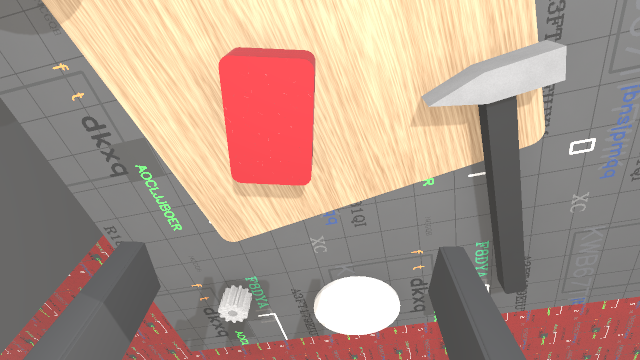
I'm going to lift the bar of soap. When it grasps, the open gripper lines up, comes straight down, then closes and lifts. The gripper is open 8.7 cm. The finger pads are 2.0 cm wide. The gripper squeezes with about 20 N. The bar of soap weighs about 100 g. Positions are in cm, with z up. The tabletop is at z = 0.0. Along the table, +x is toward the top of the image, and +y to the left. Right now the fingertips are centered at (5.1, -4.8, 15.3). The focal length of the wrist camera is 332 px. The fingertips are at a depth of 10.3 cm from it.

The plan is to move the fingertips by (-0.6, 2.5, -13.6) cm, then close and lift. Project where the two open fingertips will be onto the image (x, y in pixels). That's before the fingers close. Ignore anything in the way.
(209, 120) and (339, 122)

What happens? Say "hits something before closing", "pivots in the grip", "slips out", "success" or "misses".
success

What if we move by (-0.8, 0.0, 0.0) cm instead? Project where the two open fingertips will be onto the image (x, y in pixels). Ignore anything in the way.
(159, 282) and (428, 287)

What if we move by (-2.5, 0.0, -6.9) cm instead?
(224, 201) and (389, 204)
